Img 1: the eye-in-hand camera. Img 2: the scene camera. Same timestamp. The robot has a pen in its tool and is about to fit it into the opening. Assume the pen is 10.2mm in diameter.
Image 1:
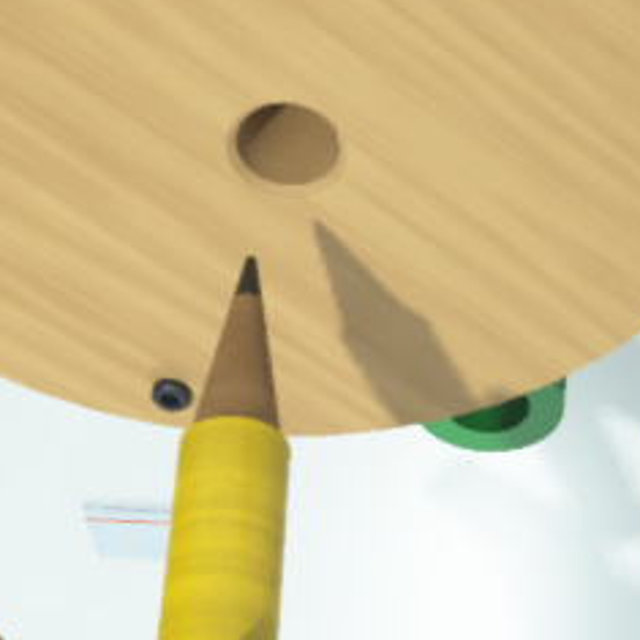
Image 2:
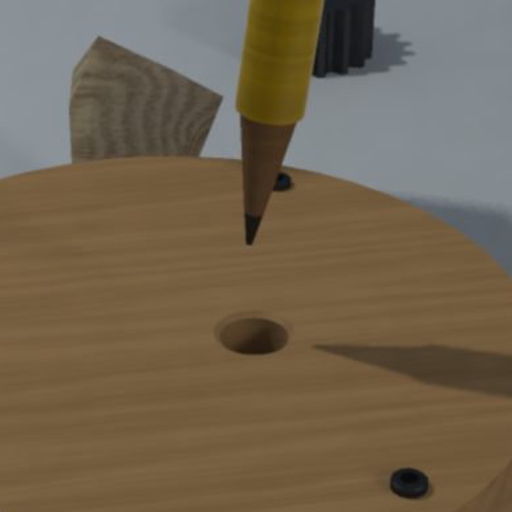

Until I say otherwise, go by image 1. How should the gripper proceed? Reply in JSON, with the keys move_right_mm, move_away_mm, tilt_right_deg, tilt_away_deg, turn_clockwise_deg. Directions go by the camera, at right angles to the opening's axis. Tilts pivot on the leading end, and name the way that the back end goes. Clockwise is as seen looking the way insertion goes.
{"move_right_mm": 1.0, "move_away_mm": 0.4, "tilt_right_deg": -6, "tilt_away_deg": -3, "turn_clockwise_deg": 0}
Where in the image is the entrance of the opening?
(286, 151)
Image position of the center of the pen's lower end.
(251, 258)
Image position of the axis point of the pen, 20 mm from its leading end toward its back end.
(236, 427)
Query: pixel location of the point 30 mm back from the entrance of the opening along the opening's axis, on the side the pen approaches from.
(236, 367)
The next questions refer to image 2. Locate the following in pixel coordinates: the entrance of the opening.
(254, 332)
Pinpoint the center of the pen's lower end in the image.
(249, 243)
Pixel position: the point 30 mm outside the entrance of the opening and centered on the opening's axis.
(256, 163)
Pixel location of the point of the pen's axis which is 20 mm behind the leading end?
(267, 124)
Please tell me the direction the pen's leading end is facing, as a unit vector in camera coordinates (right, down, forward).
[-0.08, 0.82, 0.56]
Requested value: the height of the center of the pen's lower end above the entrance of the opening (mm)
16.4
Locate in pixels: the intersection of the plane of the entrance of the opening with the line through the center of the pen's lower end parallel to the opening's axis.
(247, 333)
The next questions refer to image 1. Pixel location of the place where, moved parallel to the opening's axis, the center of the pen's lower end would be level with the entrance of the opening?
(277, 146)
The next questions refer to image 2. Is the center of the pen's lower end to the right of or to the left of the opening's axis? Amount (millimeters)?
1.0 mm left
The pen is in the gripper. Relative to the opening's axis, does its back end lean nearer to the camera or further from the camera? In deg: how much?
1° further
